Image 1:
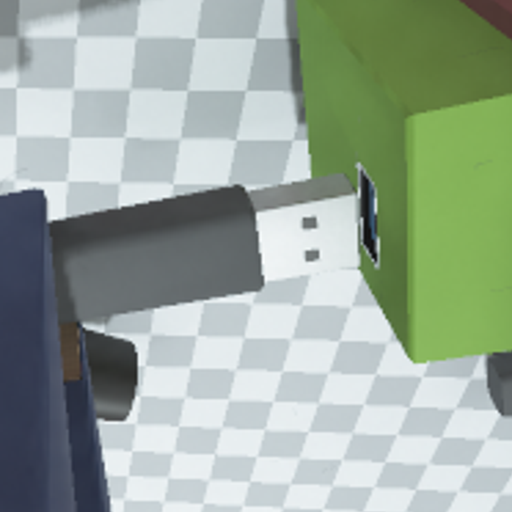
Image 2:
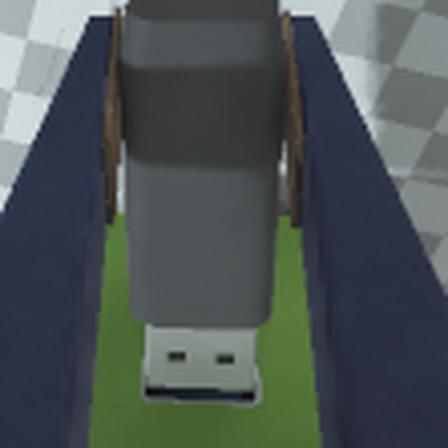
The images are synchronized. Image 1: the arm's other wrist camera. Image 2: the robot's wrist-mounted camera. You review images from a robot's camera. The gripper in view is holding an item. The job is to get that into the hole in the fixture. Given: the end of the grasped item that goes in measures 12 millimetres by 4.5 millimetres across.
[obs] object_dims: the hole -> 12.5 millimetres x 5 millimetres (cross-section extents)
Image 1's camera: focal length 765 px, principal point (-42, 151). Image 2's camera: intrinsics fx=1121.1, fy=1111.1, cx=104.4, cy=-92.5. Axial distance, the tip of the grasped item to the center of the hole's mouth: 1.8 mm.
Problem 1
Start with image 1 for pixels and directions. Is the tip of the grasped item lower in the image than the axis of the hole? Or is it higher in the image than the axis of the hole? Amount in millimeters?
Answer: 0 mm
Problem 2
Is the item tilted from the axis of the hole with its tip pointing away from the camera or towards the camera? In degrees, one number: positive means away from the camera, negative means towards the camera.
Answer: 0
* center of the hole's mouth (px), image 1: (368, 215)
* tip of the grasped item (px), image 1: (352, 219)
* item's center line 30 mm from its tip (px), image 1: (113, 262)
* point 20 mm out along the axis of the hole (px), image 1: (204, 246)
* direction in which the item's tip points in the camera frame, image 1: [0.95, -0.21, -0.21]
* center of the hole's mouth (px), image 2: (200, 380)
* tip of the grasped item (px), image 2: (200, 371)
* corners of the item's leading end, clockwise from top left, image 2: (147, 352), (252, 356), (254, 391), (146, 387)
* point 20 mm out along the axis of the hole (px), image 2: (199, 263)
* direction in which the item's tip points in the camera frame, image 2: [0.04, 0.84, 0.53]
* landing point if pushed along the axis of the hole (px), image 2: (200, 381)
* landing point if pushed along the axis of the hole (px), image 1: (368, 216)
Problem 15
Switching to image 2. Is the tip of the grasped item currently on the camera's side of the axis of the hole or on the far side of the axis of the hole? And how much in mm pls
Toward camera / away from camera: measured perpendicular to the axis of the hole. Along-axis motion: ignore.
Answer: 0 mm
